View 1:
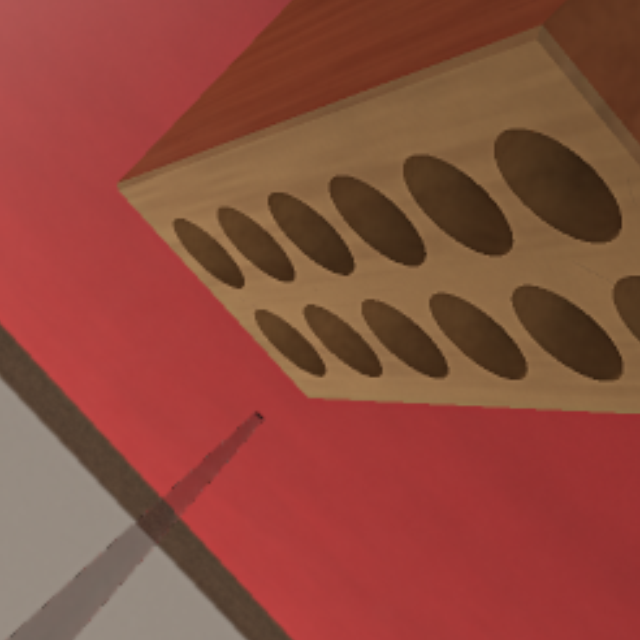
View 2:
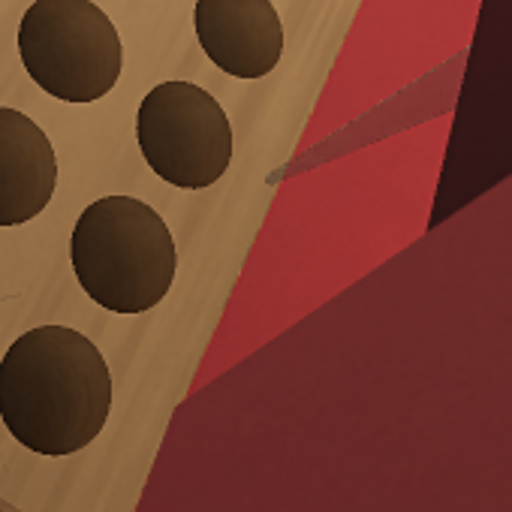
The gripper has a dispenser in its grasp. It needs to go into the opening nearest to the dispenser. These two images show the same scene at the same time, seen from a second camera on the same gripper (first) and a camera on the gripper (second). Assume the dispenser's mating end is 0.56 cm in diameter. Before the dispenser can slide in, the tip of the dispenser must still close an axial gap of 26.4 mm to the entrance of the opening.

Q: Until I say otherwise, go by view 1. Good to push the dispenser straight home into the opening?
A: Yes. It's lined up and straight, so slide it straight in.
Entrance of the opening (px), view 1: (457, 206)
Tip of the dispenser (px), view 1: (259, 415)
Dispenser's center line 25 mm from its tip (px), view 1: (71, 609)
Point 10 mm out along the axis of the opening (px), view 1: (379, 285)
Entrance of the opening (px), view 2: (124, 253)
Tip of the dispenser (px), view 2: (269, 179)
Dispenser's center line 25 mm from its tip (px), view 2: (434, 94)
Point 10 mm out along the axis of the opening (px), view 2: (178, 225)
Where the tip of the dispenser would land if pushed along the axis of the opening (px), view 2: (119, 258)
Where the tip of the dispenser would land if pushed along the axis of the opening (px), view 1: (462, 207)
